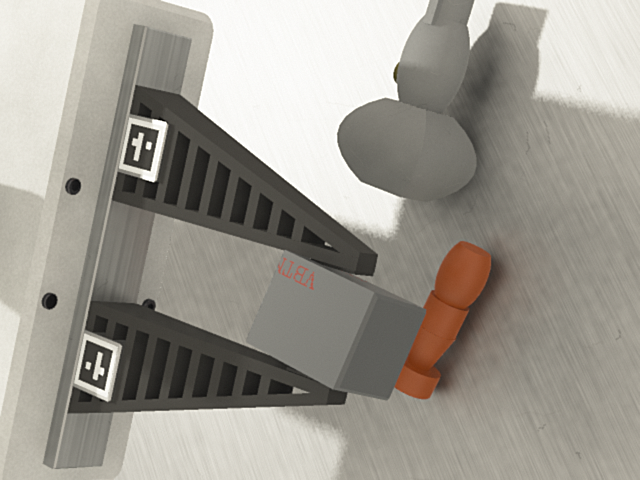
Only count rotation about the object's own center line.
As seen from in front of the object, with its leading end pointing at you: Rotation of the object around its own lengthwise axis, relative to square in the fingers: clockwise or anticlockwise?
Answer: Clockwise
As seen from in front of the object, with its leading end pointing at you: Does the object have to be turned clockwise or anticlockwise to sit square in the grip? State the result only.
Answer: Anticlockwise
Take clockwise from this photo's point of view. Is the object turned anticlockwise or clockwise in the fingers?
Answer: Clockwise
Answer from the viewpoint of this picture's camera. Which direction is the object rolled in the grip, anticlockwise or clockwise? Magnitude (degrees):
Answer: Clockwise, 8.2°
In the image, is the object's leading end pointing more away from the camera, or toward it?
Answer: Toward
